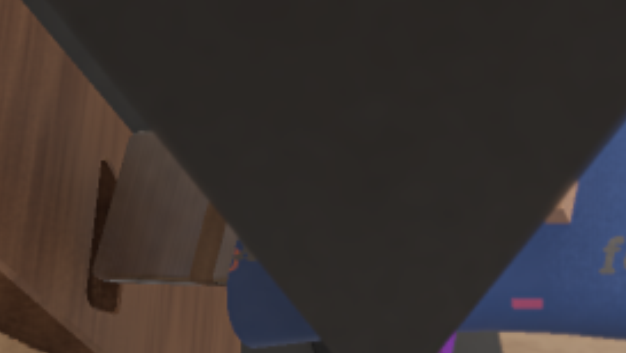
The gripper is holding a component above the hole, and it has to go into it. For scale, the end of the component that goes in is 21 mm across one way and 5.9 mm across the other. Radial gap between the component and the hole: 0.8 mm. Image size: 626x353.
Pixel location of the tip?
(122, 214)
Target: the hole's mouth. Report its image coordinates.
(110, 241)
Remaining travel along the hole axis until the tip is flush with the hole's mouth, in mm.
4.9 mm
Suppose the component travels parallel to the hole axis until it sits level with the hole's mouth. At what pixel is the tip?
(90, 220)
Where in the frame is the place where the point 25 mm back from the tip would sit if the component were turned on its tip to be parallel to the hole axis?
(297, 178)
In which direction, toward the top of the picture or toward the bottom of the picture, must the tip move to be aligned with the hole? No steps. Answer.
down
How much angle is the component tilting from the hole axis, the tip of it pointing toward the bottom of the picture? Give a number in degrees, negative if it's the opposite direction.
-10
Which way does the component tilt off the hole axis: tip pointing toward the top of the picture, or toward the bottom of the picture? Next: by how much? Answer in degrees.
10 degrees up
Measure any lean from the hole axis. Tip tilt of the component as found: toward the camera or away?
As found, the tip is tilted 8° away from the camera.
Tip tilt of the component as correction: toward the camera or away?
As correction, the tip should be tilted 8° toward the camera.
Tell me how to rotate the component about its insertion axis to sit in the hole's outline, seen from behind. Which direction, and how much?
Clockwise, 4 degrees
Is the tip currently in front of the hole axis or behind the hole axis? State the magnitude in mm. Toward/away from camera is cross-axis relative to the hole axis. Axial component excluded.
4.0 mm in front
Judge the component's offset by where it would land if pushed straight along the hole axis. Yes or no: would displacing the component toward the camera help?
No
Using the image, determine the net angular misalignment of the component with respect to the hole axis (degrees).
13
